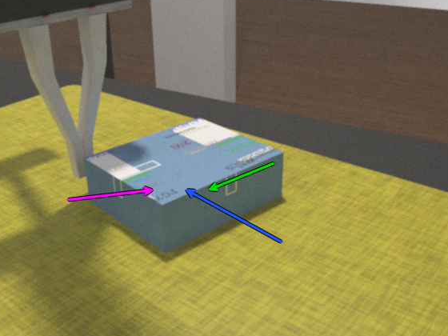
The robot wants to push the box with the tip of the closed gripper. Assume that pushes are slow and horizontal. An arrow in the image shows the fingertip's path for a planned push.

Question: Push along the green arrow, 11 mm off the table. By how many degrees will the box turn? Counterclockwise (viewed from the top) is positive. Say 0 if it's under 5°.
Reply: -15
